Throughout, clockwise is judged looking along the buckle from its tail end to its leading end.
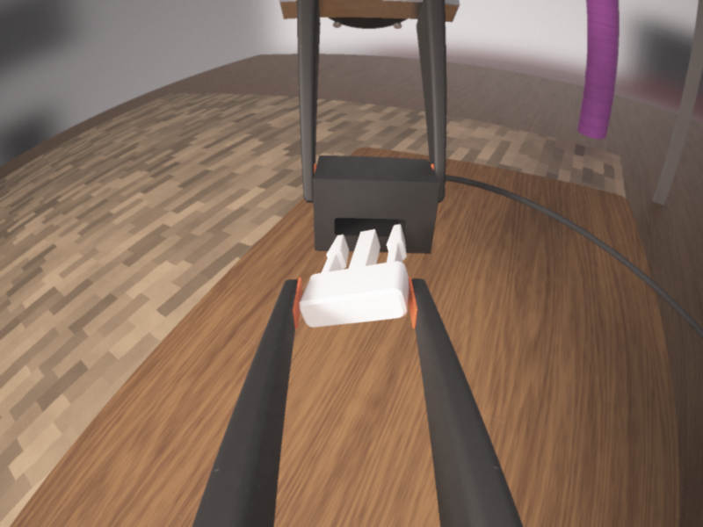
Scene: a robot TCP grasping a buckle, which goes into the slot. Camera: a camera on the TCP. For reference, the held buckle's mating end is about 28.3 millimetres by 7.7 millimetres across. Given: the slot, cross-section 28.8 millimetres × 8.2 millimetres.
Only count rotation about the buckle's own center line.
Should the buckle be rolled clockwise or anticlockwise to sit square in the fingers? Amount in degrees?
Clockwise, 16°
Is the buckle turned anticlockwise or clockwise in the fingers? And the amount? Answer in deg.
Anticlockwise, 16°
